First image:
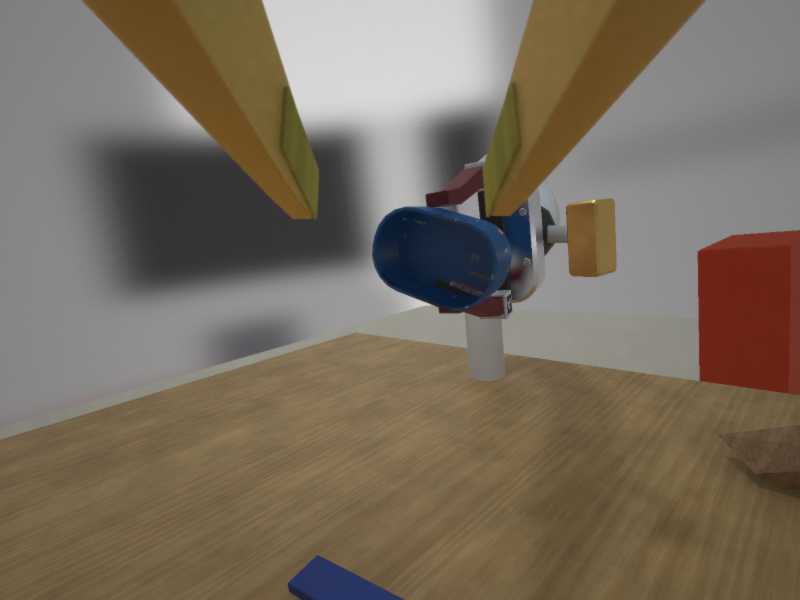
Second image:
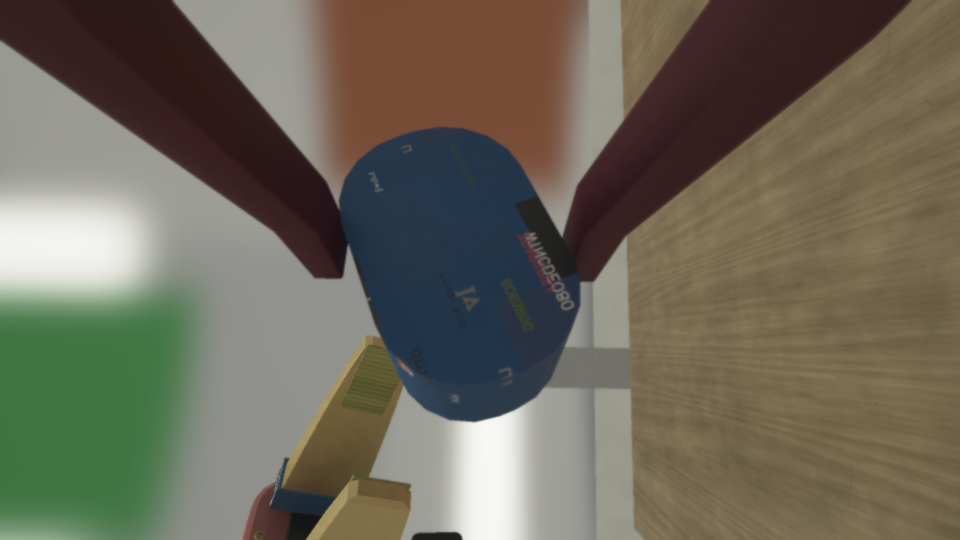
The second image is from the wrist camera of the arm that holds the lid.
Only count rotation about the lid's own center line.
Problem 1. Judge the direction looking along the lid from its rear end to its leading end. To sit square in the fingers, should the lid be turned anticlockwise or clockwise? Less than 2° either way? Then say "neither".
Clockwise

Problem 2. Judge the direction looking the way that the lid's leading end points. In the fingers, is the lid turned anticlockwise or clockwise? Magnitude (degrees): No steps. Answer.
23° anticlockwise

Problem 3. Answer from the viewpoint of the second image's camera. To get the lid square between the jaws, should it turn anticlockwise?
No

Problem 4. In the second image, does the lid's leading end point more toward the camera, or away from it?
Away
